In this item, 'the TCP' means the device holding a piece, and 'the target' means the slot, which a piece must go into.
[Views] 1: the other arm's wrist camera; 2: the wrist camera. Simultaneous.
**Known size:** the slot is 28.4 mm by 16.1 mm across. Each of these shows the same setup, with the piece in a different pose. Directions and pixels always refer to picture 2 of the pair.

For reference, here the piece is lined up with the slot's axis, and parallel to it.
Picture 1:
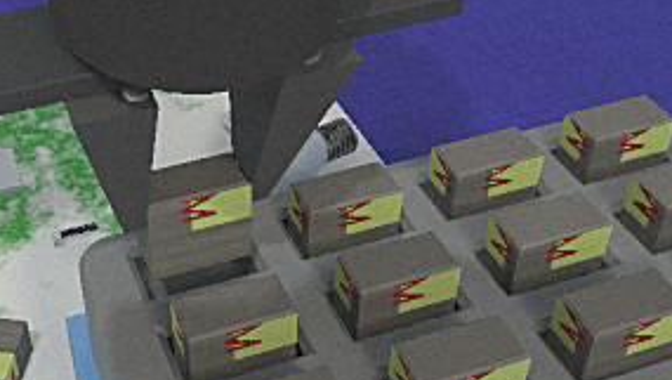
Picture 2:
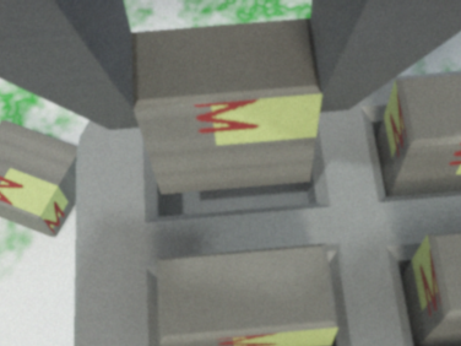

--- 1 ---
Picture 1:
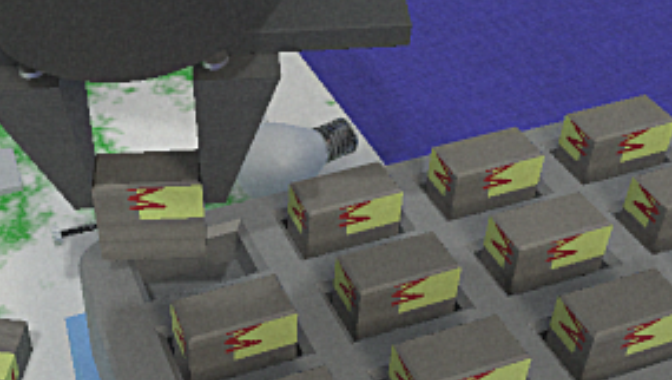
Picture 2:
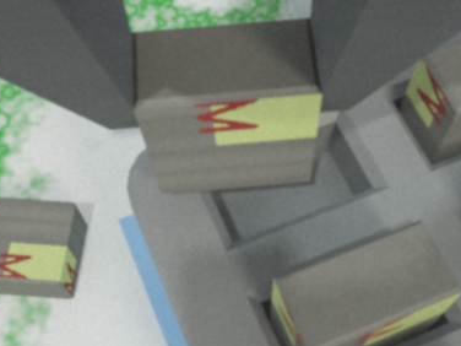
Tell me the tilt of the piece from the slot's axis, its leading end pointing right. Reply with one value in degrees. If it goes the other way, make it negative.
1
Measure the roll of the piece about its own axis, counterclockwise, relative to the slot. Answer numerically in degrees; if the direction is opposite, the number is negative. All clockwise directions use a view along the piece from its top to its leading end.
-18
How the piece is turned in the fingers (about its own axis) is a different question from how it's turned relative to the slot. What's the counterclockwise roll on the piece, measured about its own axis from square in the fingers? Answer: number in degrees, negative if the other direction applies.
0
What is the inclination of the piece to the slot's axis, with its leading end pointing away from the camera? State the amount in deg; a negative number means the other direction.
0

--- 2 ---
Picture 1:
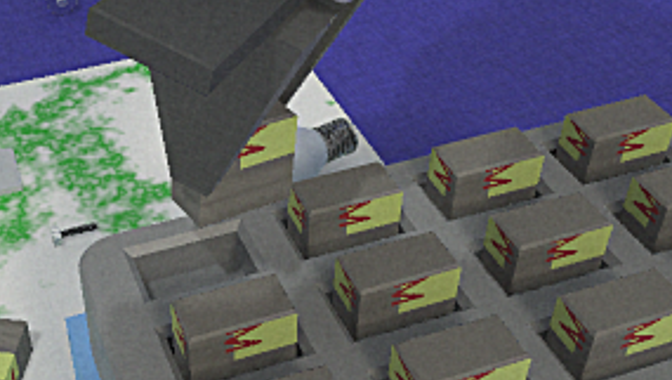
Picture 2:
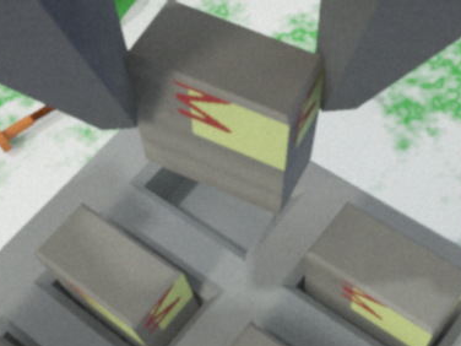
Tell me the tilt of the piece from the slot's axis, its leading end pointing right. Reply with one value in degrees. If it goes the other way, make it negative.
-6
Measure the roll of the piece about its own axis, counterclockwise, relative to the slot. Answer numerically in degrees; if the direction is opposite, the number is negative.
12
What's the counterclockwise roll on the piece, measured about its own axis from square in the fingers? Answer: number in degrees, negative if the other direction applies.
-31
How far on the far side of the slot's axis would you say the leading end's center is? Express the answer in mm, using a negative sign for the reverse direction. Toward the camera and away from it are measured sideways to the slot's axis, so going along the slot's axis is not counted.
-8.6

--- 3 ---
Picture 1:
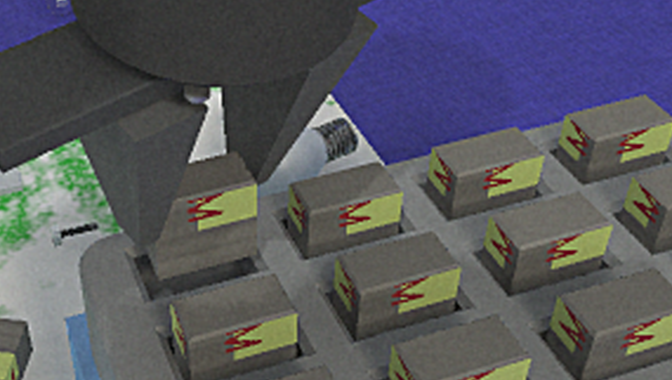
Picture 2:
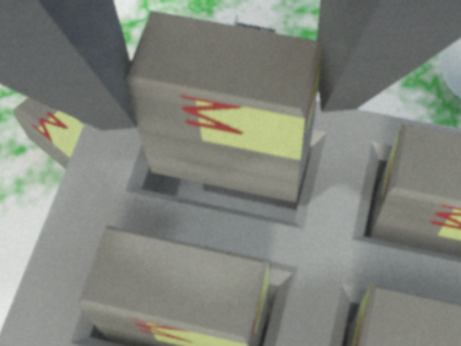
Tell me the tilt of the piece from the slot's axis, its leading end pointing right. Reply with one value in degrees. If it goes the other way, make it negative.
0
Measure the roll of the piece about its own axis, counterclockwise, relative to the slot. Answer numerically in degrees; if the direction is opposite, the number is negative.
0
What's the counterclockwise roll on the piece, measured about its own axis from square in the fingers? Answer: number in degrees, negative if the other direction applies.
-19
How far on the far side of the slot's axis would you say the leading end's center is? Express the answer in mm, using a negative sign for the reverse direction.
-0.9
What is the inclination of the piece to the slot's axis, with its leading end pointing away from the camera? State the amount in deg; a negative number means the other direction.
0

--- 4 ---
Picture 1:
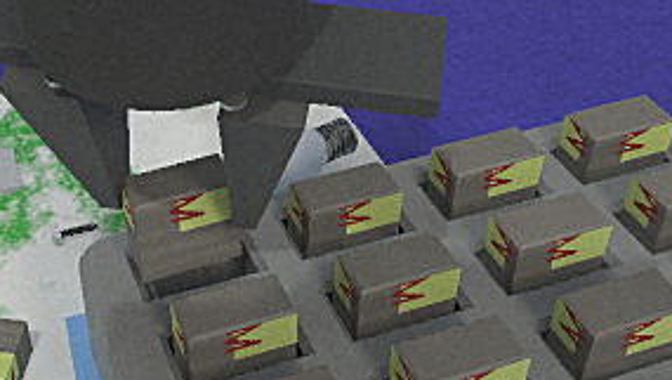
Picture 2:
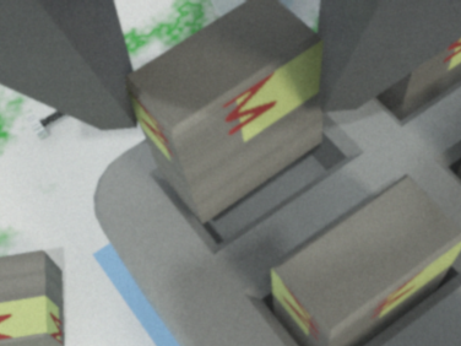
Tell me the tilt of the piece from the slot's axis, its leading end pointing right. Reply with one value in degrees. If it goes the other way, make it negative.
2
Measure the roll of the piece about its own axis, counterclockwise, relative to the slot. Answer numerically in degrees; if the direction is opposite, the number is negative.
1
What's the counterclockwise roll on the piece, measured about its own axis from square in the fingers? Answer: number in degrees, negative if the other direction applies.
32
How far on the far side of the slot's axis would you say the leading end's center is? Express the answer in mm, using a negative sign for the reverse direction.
0.5
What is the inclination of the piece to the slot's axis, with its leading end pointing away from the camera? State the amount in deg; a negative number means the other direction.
-2

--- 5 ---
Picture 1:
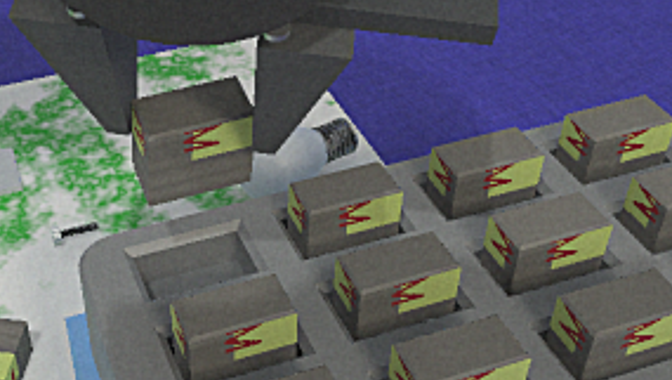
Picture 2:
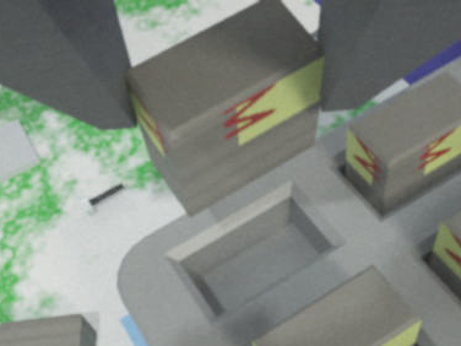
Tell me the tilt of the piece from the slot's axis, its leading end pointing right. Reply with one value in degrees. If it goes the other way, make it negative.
-4
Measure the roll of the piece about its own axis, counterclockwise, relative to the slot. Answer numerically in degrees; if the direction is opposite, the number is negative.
0
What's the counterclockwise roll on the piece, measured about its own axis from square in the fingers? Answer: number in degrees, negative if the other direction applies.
28
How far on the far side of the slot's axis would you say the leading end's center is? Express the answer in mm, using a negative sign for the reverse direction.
4.8
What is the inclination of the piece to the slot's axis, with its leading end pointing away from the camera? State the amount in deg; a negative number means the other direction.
10
